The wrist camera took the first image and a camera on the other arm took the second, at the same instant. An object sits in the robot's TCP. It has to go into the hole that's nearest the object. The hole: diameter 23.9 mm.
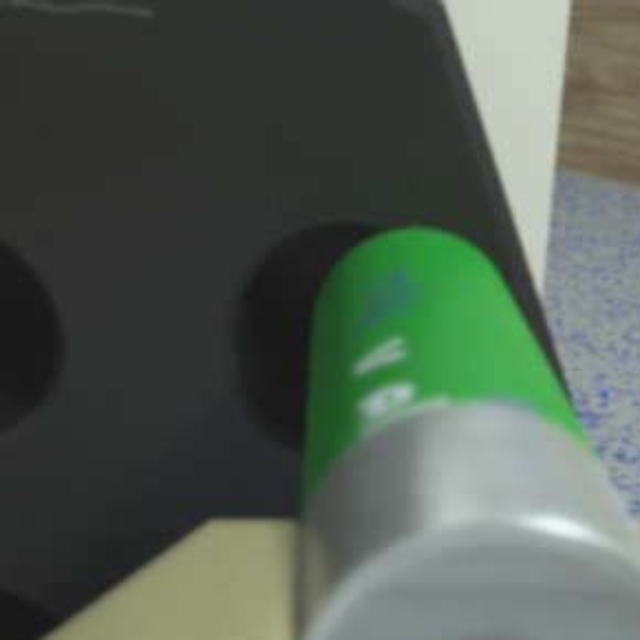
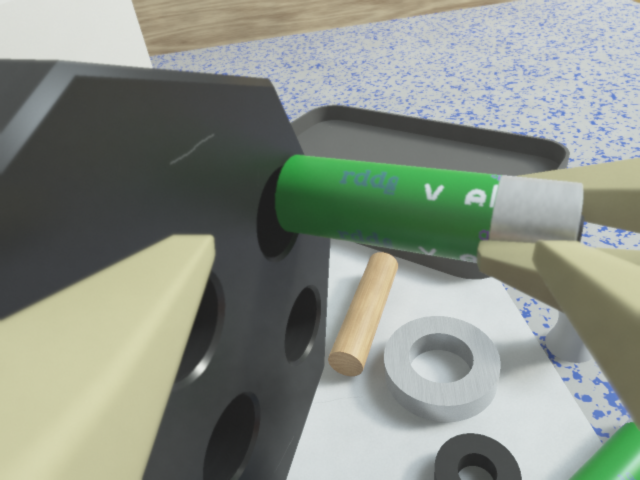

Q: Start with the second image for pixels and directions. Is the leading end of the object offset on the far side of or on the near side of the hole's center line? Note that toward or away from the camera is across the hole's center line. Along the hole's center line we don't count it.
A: Far side
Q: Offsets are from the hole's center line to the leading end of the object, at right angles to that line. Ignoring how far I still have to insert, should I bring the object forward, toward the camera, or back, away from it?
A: I should bring it forward.
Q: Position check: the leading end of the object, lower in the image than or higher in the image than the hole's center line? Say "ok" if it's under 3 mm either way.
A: Higher
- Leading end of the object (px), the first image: x=411, y=328
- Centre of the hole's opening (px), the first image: x=343, y=347
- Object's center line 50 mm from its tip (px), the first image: x=457, y=535
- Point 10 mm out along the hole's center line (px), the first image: x=344, y=376
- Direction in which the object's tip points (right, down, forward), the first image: [0.00, -0.43, 0.90]
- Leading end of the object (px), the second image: x=293, y=193
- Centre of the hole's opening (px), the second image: x=282, y=214
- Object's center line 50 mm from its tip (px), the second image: x=481, y=218
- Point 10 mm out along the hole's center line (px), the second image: x=315, y=219
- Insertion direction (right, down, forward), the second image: [-0.91, -0.15, 0.39]
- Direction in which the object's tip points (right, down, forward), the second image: [-0.91, -0.15, 0.39]
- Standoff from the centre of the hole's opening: 0.0002 m
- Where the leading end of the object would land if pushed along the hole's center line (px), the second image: x=292, y=193
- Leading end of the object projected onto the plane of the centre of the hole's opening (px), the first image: x=411, y=328
